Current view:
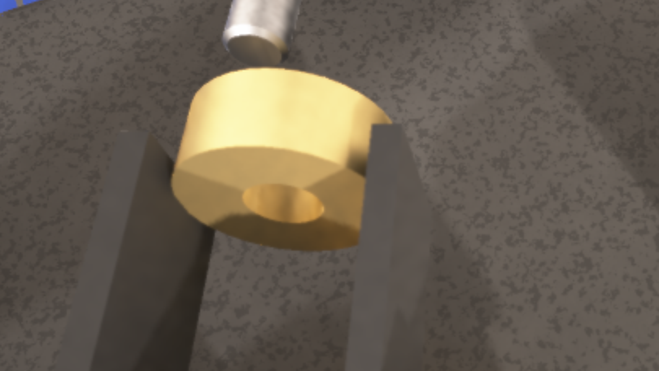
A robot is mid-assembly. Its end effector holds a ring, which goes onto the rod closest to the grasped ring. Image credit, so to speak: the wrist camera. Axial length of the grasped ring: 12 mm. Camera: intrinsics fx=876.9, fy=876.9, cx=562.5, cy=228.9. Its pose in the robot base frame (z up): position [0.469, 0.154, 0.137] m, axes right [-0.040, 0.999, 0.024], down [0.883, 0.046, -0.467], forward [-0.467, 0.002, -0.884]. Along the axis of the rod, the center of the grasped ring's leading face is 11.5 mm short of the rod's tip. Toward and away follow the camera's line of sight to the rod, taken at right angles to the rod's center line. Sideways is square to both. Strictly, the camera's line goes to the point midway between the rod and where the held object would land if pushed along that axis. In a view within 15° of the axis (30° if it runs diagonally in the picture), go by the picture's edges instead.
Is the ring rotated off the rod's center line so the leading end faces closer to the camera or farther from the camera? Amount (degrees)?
1° farther
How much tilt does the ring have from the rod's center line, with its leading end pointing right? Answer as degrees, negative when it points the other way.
-1
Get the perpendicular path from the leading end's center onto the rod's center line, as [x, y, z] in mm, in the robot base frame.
[0.0, -7.6, 2.2]
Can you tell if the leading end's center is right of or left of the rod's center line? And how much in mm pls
8 mm right
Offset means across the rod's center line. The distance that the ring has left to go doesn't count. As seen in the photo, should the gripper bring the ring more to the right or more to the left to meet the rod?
It should bring it more to the left.
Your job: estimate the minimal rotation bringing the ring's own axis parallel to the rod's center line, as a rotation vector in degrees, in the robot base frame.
[0, 1, -1]
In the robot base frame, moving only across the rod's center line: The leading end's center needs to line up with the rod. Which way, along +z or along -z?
+z
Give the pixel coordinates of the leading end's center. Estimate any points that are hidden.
(297, 130)
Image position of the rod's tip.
(254, 51)
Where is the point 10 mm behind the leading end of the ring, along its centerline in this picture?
(285, 193)
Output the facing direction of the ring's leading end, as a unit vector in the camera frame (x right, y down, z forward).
[0.01, -0.88, 0.48]
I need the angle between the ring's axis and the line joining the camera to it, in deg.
57
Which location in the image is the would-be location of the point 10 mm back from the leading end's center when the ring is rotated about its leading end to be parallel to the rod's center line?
(283, 193)
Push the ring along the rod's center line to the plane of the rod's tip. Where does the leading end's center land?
(312, 63)
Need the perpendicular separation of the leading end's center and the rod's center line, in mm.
8
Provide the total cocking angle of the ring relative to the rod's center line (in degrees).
2
